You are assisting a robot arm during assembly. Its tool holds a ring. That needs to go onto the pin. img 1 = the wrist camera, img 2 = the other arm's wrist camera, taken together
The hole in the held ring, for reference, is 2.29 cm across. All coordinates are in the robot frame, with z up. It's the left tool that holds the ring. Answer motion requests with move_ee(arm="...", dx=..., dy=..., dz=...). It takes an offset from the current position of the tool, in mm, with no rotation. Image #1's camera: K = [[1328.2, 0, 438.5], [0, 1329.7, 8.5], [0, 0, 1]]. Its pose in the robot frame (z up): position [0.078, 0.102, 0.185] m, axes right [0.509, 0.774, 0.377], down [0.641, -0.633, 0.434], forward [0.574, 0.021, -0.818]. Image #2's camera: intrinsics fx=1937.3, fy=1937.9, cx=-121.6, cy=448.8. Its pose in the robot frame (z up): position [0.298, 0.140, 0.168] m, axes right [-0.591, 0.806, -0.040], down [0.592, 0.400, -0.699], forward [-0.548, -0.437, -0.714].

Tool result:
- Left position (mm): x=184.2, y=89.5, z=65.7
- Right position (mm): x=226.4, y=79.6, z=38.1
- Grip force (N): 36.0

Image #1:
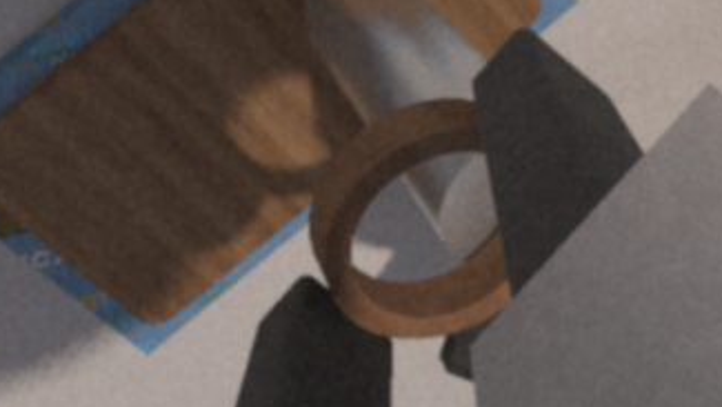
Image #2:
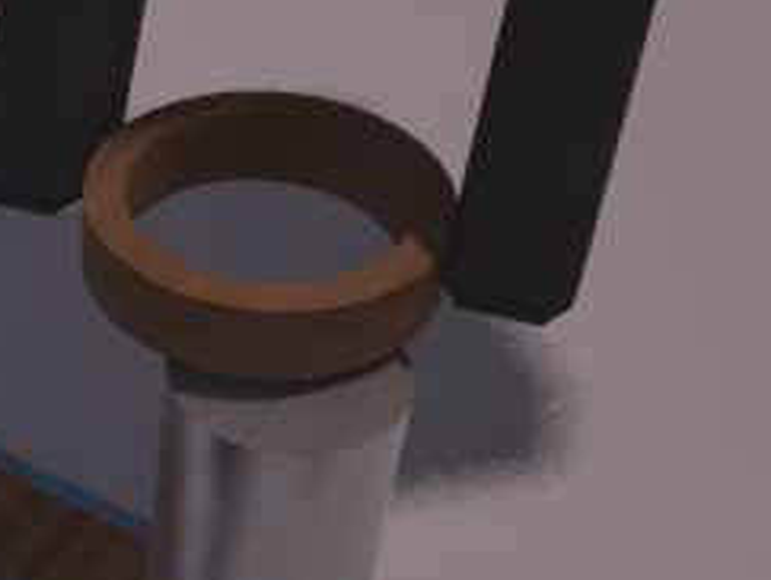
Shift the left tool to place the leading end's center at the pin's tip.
move_ee(arm="left", dx=9.3, dy=7.6, dz=-0.6)
